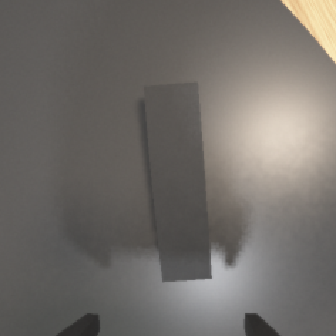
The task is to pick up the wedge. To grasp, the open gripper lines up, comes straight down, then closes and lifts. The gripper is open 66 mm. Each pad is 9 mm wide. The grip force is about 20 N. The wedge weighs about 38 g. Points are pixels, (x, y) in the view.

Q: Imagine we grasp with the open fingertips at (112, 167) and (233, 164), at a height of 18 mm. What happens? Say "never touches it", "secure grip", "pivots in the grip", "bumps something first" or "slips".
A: never touches it
